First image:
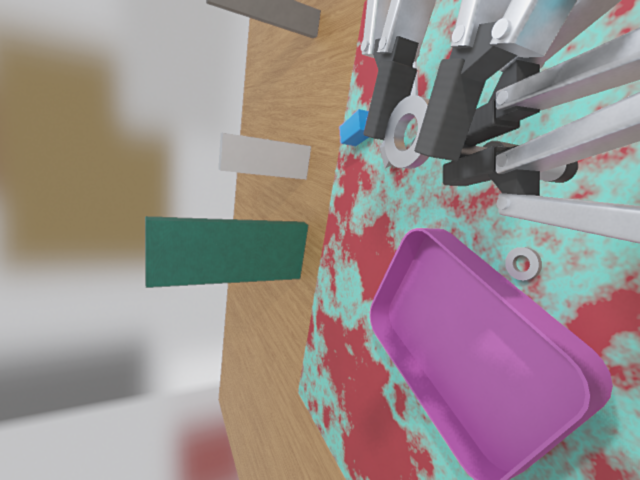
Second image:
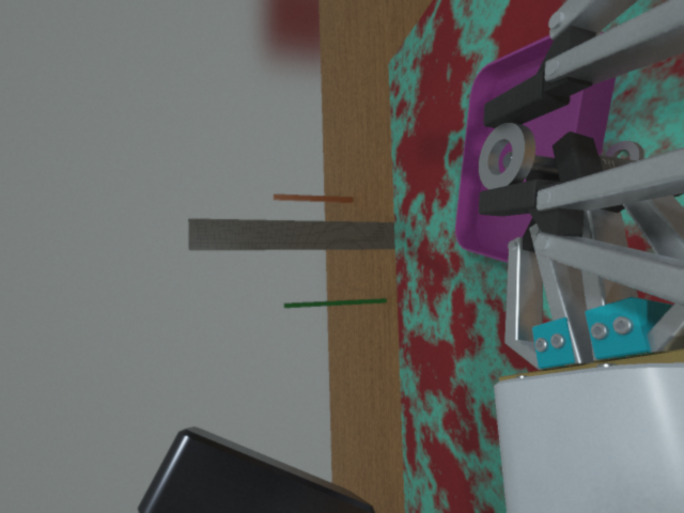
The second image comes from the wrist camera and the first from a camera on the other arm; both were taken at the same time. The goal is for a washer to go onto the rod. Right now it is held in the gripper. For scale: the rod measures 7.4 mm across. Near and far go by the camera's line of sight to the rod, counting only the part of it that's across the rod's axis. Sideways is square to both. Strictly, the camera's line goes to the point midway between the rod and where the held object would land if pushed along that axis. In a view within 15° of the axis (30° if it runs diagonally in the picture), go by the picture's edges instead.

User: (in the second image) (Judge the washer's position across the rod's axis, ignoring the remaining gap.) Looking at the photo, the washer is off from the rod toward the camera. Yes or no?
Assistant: Yes

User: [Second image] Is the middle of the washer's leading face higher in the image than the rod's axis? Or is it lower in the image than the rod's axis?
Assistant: Higher

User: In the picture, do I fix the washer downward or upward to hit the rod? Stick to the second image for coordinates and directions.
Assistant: Fix it downward in the picture.

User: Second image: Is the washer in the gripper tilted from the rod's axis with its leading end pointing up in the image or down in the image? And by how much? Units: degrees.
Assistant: 0°
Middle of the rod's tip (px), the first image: (415, 144)
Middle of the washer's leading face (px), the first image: (415, 134)
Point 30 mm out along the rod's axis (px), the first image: (351, 134)
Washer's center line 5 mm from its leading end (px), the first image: (406, 132)
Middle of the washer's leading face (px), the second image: (510, 158)
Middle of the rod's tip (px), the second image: (507, 160)
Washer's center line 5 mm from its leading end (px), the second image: (500, 157)
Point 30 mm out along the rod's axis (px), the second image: (445, 152)
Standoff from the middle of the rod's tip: 1.5 mm
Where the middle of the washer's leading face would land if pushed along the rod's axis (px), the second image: (513, 159)
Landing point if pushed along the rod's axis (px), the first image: (418, 135)

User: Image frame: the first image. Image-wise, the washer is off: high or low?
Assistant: High

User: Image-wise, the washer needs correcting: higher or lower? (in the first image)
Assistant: Lower

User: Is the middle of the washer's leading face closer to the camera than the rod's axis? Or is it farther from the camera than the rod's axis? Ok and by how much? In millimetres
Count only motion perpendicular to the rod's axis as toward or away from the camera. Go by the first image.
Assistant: 0.7 mm closer
